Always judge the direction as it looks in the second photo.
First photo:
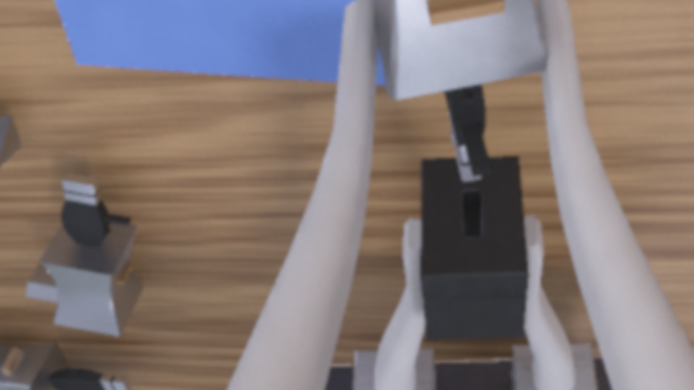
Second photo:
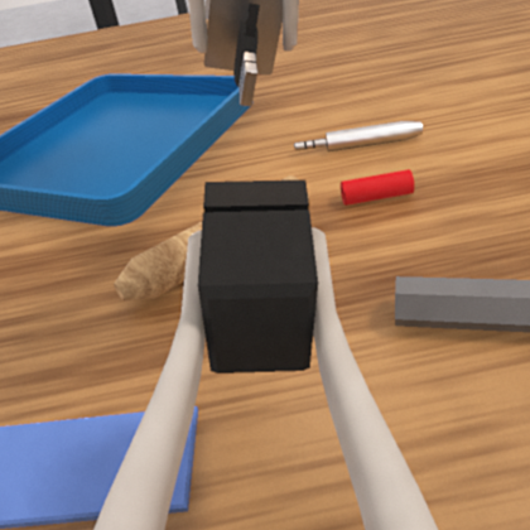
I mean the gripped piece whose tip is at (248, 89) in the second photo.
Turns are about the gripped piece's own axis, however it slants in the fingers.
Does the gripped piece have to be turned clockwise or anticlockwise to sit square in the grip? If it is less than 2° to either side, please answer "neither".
anticlockwise
